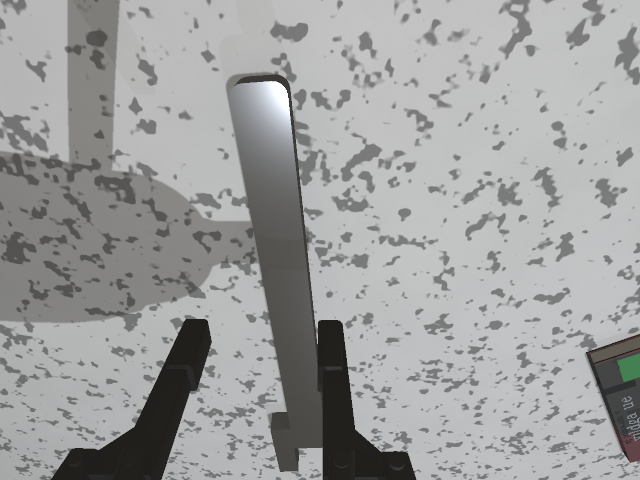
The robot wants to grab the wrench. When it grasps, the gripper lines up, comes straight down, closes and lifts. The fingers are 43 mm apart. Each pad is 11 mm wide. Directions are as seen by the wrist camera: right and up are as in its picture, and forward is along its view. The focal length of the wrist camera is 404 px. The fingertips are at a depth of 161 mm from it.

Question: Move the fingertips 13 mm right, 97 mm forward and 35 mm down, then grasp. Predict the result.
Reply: It's held firmly, and lifts cleanly.
